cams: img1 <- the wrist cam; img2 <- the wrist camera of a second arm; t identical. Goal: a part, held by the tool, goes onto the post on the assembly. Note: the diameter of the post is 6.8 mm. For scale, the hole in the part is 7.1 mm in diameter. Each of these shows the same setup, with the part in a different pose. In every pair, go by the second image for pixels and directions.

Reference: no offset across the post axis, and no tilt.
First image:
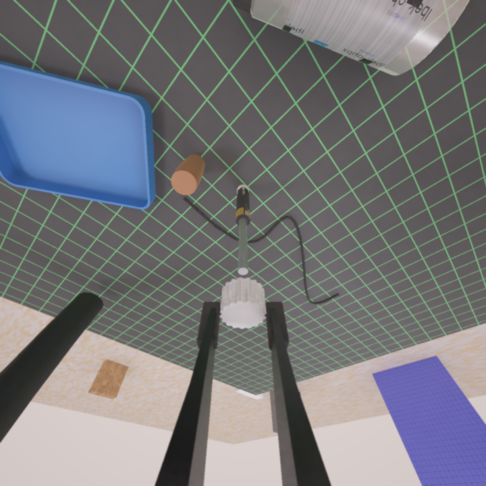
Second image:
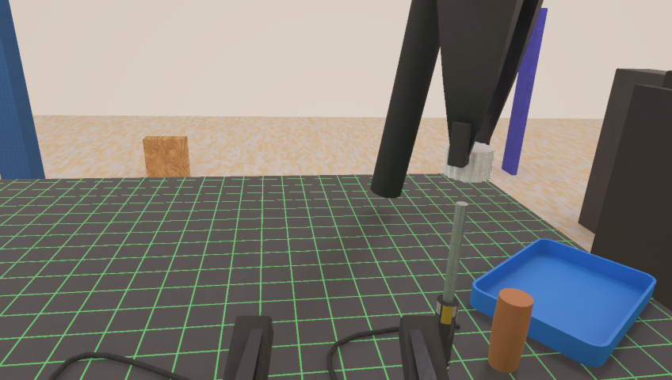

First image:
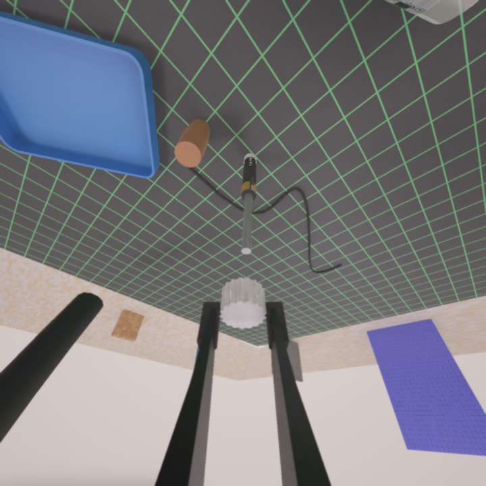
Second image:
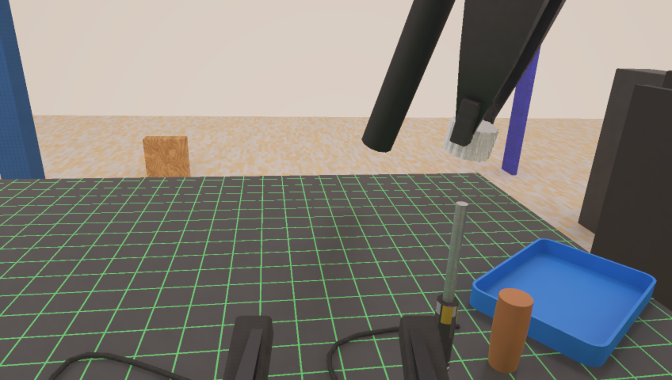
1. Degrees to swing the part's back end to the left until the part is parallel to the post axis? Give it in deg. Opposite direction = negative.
+9
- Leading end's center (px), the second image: [465, 151]
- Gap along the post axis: 30 mm

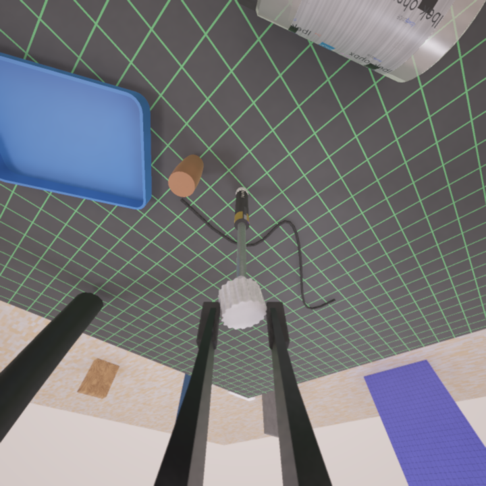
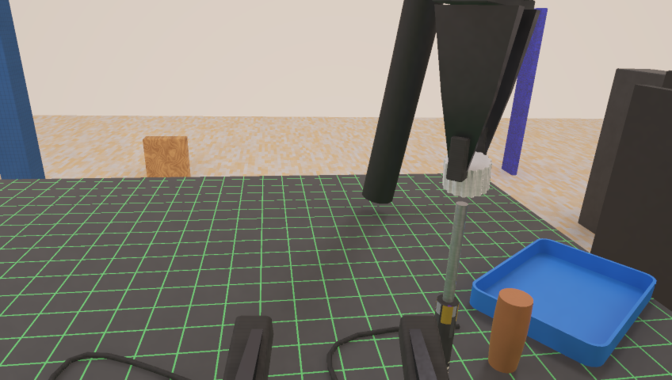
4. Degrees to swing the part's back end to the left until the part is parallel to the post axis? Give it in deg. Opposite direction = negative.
-3
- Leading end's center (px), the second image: [465, 186]
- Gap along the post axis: 10 mm

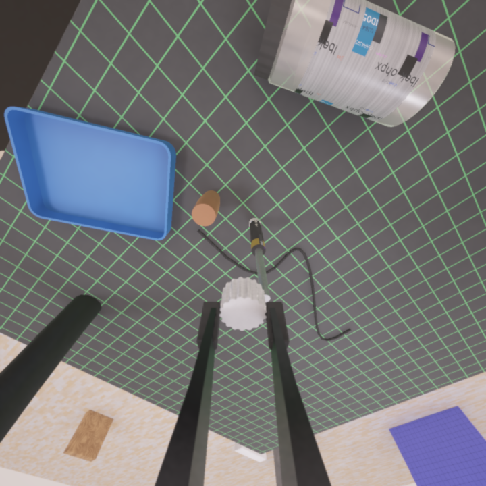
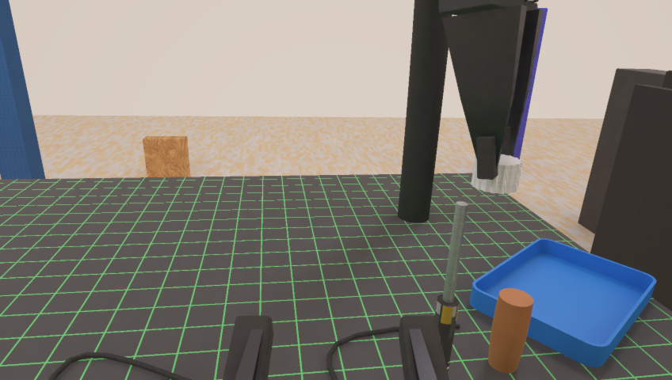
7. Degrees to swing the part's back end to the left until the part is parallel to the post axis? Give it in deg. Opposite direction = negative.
-1
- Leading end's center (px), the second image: [493, 186]
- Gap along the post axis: 9 mm
